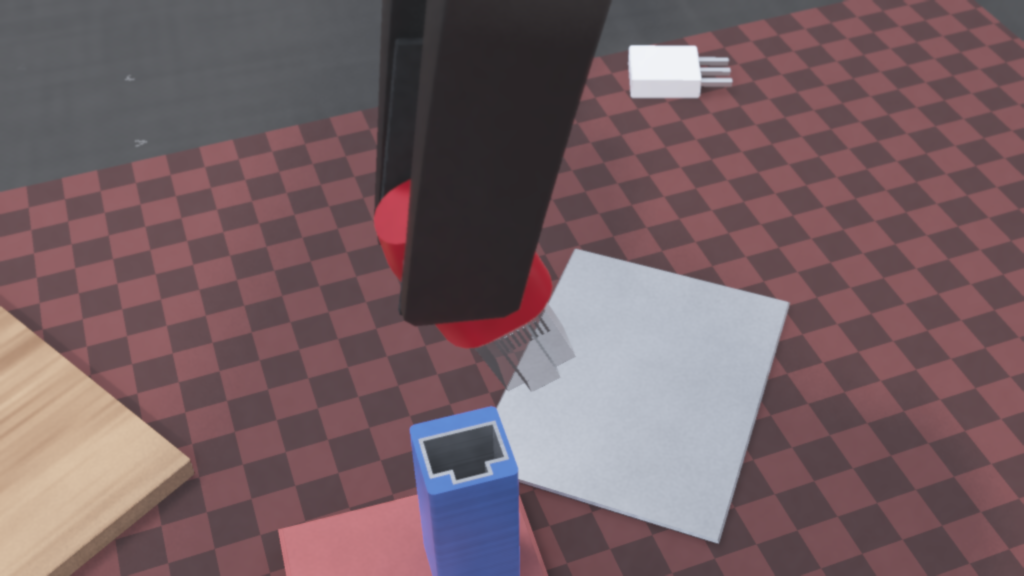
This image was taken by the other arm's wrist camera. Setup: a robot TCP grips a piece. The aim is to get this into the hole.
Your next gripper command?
Swing the piece's tail end 22 degrees right and 6 degrees farther from the camera, pivoting on its tip. Move the piece 12.0 mm left and 0.7 mm closer to the camera. Then slide it straight in.
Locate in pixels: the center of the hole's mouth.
(463, 449)
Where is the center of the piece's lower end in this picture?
(536, 358)
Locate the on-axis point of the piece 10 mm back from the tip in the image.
(510, 323)
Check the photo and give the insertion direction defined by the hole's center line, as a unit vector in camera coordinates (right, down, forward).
[0.01, 0.70, 0.72]
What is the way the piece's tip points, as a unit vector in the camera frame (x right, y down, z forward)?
[0.39, 0.57, 0.73]
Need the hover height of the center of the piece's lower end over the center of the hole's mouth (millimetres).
21.3
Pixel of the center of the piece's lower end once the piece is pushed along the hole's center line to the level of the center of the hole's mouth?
(536, 443)
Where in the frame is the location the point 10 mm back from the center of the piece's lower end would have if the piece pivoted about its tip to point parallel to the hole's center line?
(536, 314)
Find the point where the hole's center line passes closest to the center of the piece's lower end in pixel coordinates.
(457, 365)
